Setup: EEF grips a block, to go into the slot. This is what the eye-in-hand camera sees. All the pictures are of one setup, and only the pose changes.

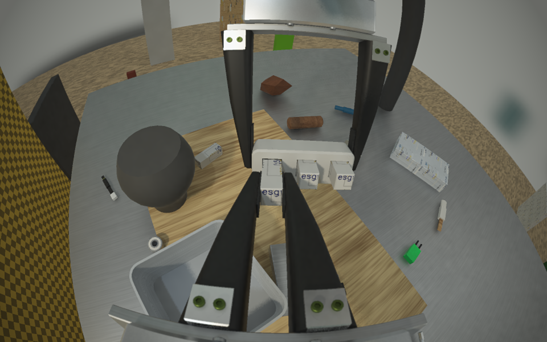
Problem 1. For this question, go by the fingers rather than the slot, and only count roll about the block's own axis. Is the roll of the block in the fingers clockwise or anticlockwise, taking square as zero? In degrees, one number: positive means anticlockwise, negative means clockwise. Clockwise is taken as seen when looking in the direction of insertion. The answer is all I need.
0.0
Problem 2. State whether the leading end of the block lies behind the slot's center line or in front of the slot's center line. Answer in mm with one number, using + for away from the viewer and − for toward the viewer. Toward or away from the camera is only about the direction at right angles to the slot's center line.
0
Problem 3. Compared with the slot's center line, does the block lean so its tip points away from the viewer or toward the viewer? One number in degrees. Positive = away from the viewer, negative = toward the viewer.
0.2
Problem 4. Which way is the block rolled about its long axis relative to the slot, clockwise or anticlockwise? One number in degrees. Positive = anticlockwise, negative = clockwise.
0.0
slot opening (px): [271, 167]
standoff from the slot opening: 0 mm

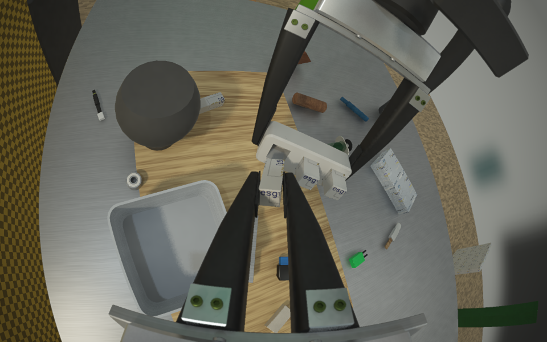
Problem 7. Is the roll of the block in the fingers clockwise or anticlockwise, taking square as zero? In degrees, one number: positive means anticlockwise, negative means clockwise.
-0.4
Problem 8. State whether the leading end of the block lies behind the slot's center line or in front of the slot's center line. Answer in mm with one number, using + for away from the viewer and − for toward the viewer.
4
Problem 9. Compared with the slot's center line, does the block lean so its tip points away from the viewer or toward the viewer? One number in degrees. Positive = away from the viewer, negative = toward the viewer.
9.9
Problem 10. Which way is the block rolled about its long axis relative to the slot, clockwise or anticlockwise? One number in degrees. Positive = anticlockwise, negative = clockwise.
22.7
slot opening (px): [278, 154]
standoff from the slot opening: 13 mm

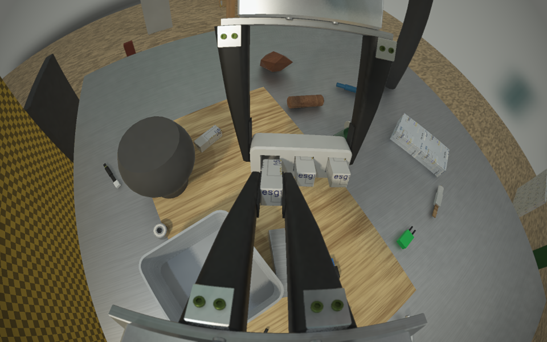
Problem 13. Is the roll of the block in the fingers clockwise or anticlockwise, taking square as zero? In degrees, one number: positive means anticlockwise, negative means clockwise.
0.0
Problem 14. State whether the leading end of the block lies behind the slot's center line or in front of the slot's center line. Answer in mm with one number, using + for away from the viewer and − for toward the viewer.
0
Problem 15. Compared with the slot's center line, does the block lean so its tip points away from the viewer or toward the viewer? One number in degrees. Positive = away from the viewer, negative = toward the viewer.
9.2
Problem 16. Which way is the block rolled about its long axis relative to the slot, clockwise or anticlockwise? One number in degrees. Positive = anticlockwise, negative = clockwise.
0.0
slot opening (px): [269, 163]
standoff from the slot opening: 5 mm
